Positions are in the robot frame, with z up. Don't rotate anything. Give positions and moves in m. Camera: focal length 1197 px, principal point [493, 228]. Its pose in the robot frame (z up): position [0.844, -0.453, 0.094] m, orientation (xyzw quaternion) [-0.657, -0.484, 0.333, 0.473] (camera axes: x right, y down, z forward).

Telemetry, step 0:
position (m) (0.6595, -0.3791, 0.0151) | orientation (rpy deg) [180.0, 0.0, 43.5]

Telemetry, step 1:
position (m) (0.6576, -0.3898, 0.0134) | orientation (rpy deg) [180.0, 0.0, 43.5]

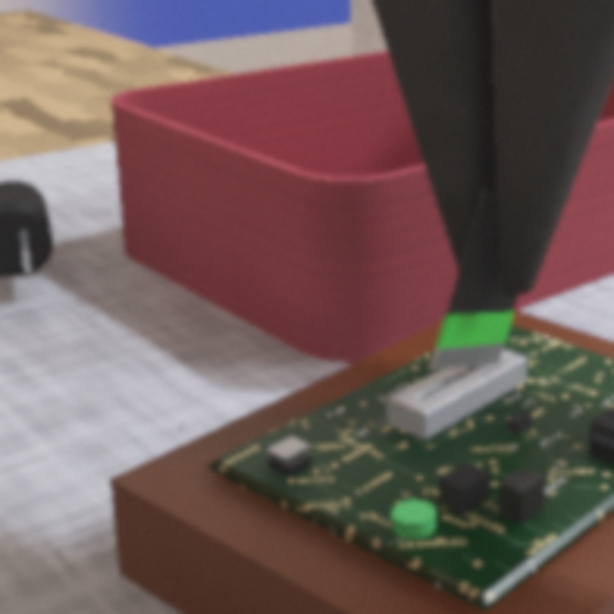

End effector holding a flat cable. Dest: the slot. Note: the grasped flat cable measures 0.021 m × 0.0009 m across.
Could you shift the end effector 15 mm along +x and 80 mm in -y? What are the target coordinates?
(0.6726, -0.4698, 0.0134)

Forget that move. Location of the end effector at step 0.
(0.6595, -0.3791, 0.0151)

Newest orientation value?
[180.0, 0.0, 43.5]
